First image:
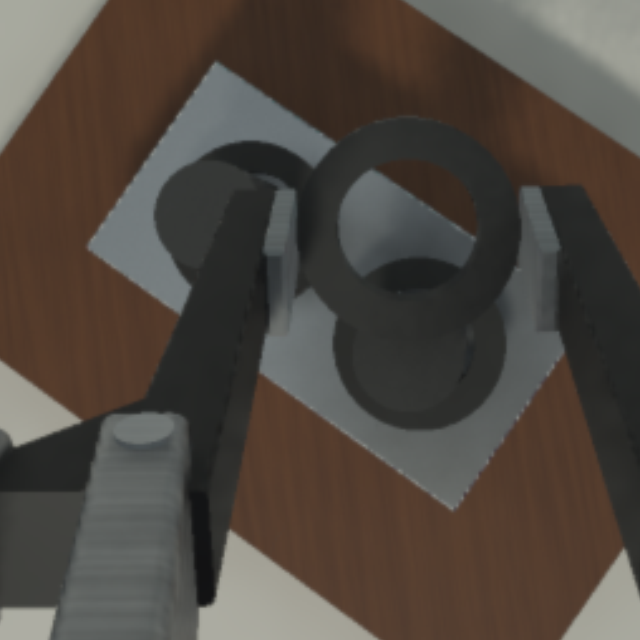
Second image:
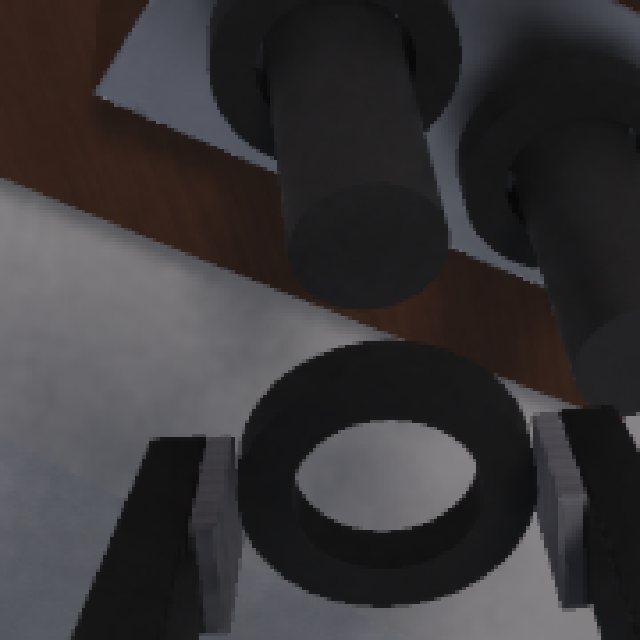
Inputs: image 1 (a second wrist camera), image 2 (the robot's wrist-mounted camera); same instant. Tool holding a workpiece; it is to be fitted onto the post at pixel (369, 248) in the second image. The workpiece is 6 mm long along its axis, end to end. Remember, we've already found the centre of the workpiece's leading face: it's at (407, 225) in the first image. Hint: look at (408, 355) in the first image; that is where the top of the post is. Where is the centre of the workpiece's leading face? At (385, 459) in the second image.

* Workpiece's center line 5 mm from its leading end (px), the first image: (408, 229)
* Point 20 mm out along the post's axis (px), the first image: (399, 365)
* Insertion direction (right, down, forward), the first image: [0.09, 0.08, 0.99]
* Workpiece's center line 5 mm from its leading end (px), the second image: (387, 493)
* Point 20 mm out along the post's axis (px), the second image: (397, 399)
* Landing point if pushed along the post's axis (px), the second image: (372, 381)
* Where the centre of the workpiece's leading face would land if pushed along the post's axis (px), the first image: (411, 228)
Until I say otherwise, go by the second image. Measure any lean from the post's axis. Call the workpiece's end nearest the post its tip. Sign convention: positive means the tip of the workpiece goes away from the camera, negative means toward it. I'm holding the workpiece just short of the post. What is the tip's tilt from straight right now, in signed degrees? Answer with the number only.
9
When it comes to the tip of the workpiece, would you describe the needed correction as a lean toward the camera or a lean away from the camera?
Toward
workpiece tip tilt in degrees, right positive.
3
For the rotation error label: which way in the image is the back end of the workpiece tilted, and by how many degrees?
Left, 3°
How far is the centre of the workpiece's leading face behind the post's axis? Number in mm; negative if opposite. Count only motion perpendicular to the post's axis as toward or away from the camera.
17
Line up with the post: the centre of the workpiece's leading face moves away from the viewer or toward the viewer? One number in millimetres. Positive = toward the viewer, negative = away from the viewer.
17
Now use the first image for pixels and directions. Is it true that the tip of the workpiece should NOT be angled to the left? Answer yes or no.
yes
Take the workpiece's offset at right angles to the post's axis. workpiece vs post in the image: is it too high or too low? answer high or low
high
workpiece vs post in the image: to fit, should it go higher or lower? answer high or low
low
